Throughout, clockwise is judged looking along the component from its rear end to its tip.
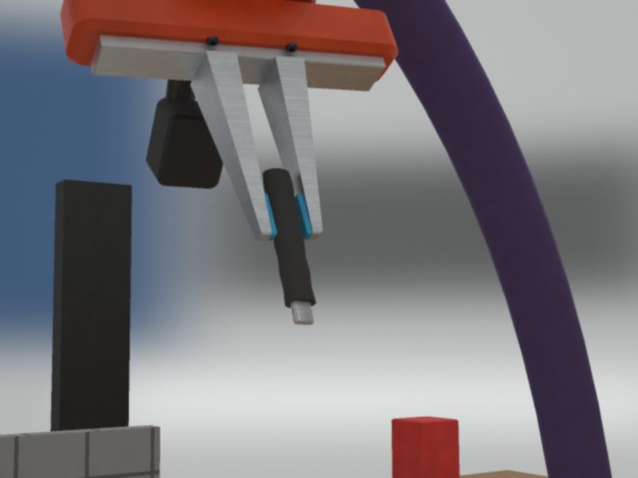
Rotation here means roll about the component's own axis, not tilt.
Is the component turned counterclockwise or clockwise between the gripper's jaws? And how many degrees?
9.4° counterclockwise
